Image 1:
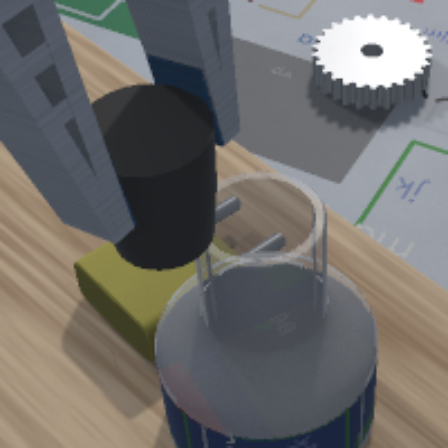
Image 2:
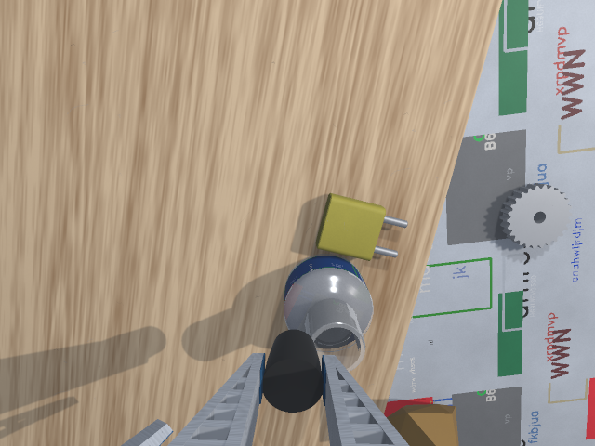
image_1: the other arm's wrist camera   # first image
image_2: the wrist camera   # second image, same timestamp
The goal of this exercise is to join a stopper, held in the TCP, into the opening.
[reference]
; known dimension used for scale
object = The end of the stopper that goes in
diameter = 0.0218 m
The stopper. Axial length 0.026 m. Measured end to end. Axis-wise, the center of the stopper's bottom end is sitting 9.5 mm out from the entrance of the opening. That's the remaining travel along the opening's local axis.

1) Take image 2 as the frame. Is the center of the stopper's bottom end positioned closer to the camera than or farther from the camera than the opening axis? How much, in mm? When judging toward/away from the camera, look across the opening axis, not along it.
closer, 9 mm
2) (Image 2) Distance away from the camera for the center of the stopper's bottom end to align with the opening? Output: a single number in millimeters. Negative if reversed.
9
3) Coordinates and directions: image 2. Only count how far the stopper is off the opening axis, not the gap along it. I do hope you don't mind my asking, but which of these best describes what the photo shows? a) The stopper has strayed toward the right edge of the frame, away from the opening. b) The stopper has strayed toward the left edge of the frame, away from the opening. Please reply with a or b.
b
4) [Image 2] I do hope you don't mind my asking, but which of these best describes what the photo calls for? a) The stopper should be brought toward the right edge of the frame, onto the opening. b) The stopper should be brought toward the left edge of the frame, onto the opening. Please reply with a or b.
a
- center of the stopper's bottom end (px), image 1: x=164, y=232
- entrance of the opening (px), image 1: x=258, y=217
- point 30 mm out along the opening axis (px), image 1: x=251, y=100
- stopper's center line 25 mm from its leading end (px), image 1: x=145, y=131
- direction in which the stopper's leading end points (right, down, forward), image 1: [-0.02, 0.65, 0.76]
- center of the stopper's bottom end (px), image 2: x=293, y=348
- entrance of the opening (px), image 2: x=336, y=349
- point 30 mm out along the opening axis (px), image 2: x=345, y=391
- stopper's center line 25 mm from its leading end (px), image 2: x=292, y=385
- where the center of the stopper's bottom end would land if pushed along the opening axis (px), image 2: x=293, y=337
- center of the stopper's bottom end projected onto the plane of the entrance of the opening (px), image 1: x=169, y=266
